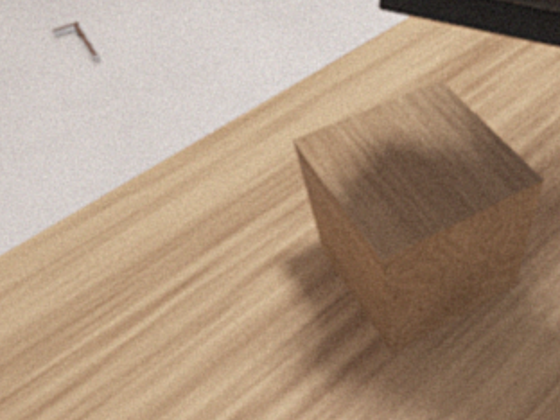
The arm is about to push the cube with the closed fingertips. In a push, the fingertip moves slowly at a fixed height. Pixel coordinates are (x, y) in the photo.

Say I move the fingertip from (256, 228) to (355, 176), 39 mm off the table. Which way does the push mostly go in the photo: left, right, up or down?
right

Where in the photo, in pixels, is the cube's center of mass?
(416, 220)

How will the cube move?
It slides, and turns clockwise by about 40° (seen from above).
